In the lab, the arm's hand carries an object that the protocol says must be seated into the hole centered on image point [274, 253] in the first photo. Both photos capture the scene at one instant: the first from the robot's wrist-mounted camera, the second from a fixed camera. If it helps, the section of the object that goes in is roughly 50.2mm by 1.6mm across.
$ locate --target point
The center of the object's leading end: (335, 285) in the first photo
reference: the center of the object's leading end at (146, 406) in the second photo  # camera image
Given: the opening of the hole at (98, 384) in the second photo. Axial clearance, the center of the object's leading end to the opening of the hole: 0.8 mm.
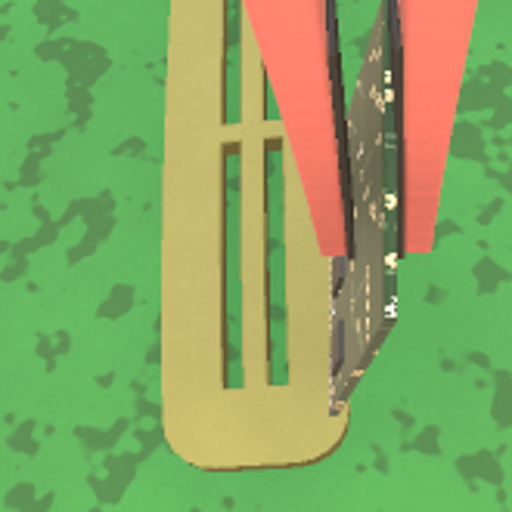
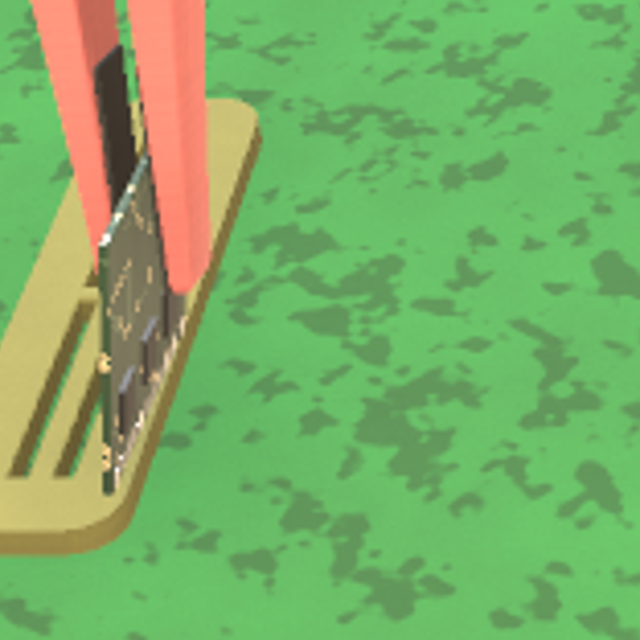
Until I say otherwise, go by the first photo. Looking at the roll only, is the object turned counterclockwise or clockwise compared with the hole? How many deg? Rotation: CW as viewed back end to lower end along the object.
3 deg clockwise

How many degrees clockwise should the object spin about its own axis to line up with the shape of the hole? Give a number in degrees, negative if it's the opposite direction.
-3

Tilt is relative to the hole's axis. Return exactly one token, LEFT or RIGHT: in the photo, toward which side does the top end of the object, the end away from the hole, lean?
RIGHT

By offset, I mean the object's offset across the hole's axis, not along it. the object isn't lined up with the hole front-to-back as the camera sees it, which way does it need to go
back, away from the camera

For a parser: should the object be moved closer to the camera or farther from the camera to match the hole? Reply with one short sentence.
It should be moved farther from the camera.

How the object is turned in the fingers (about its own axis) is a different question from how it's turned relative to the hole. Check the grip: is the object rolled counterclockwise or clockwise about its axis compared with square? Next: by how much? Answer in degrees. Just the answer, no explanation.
3 deg clockwise

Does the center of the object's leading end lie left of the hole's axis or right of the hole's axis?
Right
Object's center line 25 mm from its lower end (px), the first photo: (356, 228)
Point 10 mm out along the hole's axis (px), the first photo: (267, 231)
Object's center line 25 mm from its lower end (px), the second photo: (146, 293)
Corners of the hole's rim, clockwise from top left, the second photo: (121, 299), (140, 298), (73, 476), (52, 476)
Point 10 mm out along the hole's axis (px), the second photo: (86, 339)
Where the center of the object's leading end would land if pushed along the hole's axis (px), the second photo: (147, 410)
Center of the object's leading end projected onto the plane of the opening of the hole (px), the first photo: (335, 286)
